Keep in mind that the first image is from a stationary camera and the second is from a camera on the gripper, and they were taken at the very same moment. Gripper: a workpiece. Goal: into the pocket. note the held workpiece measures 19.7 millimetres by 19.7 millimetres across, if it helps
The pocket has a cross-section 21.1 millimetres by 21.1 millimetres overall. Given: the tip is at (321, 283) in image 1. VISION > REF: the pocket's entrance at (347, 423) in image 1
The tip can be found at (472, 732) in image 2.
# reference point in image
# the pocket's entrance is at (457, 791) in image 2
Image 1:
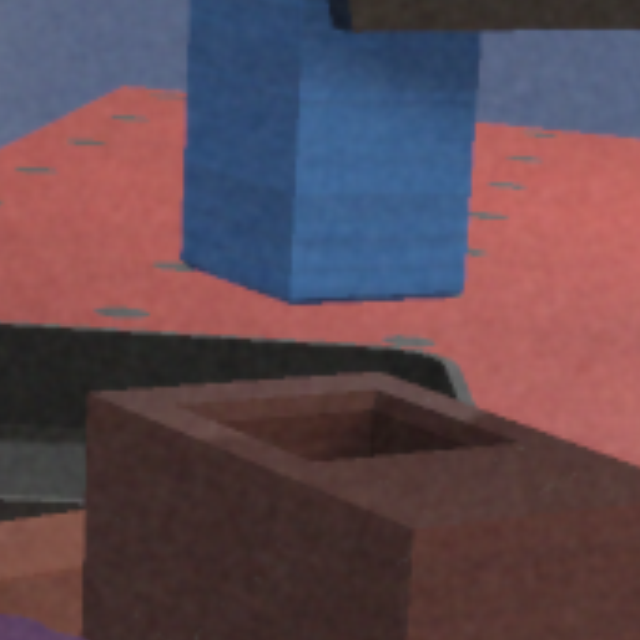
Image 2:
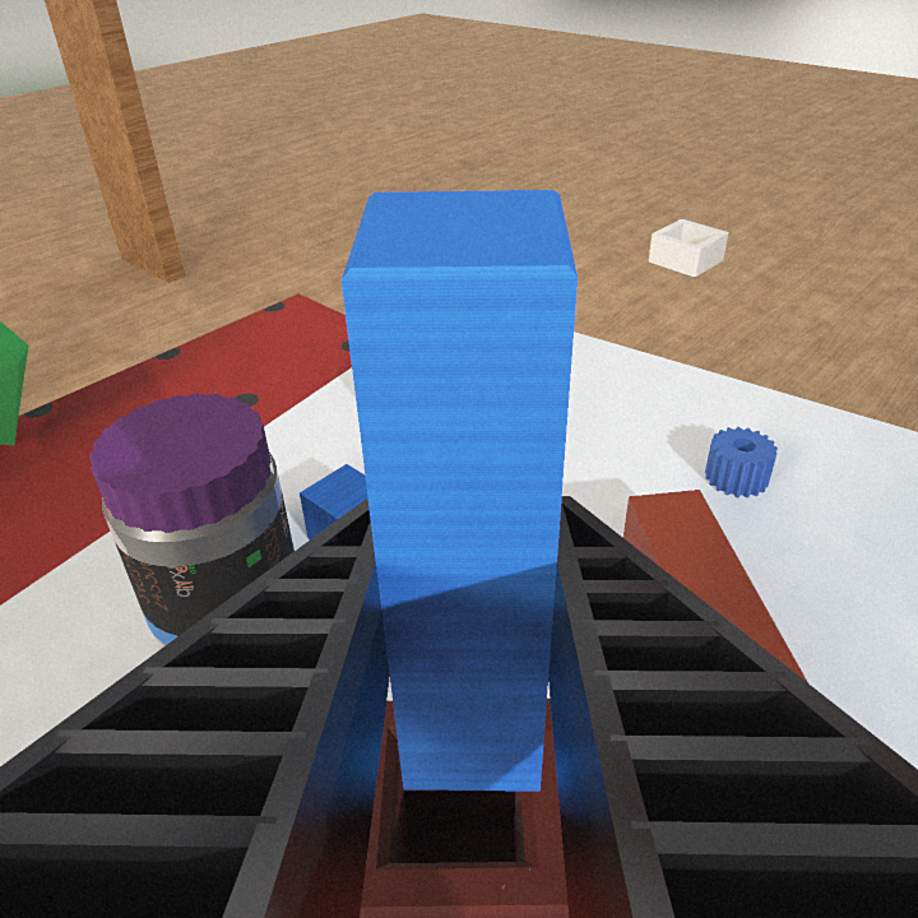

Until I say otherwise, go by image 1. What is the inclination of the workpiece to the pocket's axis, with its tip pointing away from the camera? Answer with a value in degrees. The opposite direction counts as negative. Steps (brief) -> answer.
If it were straight, the workpiece would be seen about 80° from end-on
It's seen about 80° from end-on
Its back end leans 80 - 80 = 0°
=> 0
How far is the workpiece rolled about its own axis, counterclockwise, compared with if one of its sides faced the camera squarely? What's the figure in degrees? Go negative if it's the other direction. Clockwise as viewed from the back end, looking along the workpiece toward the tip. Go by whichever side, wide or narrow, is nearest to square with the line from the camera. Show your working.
Across its tip, its midline runs from (240, 286) to (399, 280)
Square to the camera, that would run from (226, 276) to (415, 290)
So it's rolled about 33° counterclockwise
=> 33
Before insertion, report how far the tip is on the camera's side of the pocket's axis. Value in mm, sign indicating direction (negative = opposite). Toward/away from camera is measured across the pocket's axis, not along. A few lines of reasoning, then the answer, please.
Image 1: tip at (321, 283), pocket at (347, 423)
Image 2: tip at (472, 732), pocket at (457, 791)
Let g be the gap along the axis, d the offset away from image 1's camera, and s the offset to the right in image 1
s ≈ -3.2 mm
In image 1 it looks 13.4 mm out along the axis: 0.97 g + 0.22 d = 13.4
In image 2 it looks 2.8 mm across the axis (right is positive): 0.79 d - 0.61 s = 2.8
Solving: g = 13.6 mm, d = 1.1 mm
=> -1.1
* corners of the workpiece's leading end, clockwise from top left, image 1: (191, 268), (348, 263), (452, 298), (292, 305)
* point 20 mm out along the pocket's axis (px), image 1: (358, 220)
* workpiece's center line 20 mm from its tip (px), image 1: (332, 74)
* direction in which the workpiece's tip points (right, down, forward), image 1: [-0.10, 0.94, 0.32]
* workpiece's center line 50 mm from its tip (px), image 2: (467, 483)
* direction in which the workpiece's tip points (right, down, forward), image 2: [0.02, 0.80, 0.60]
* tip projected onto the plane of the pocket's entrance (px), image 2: (473, 779)
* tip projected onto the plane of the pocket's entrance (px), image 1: (314, 419)
